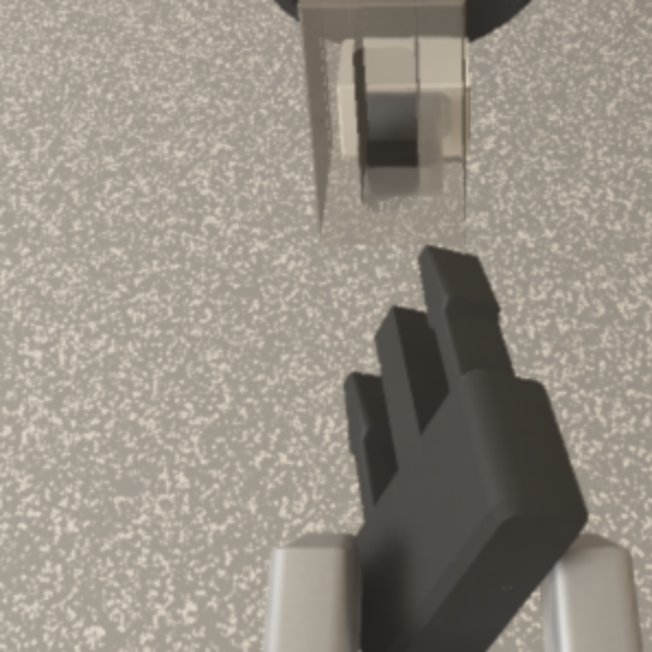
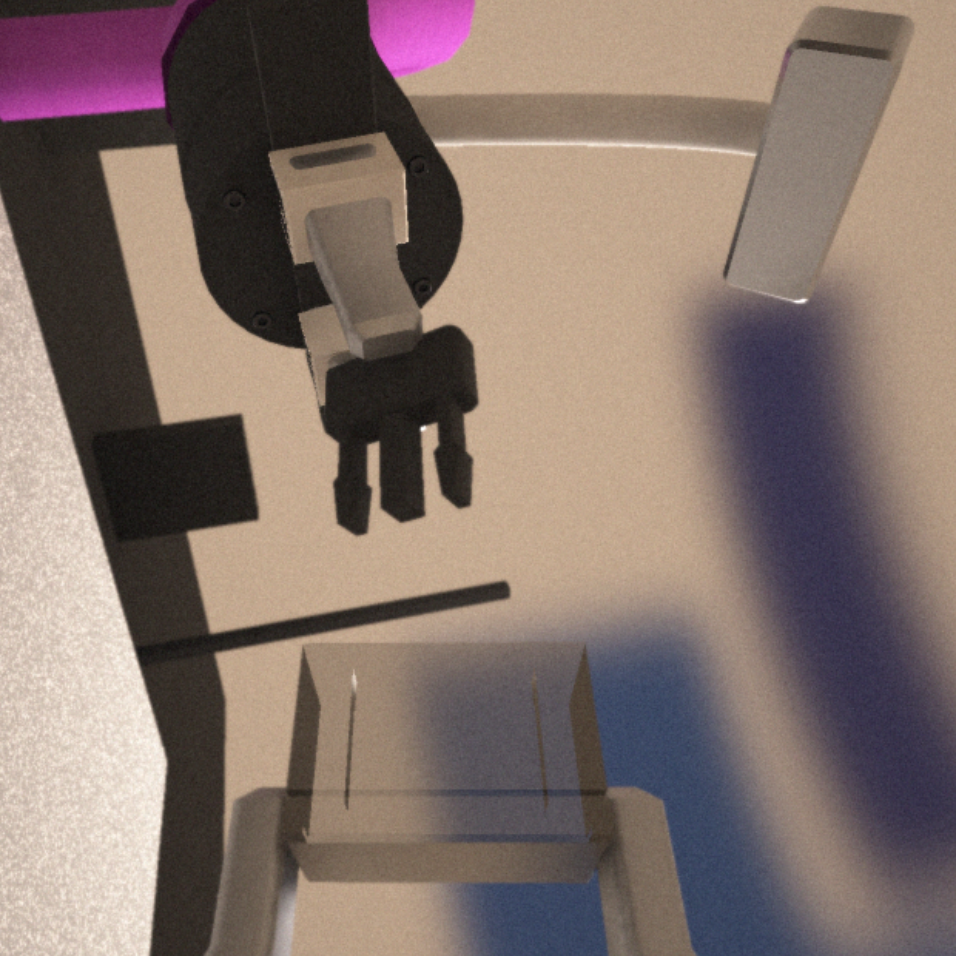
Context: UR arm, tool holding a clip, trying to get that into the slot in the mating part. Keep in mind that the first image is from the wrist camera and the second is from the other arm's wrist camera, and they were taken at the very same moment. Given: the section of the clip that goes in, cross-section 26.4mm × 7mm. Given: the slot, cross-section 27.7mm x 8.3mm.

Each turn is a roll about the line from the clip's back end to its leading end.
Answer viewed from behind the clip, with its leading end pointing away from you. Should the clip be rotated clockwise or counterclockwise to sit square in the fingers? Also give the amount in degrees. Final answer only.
27.1° counterclockwise
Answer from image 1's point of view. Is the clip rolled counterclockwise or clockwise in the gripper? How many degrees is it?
27.1° clockwise
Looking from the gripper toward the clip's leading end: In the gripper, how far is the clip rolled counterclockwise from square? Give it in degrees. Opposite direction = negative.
-27.1
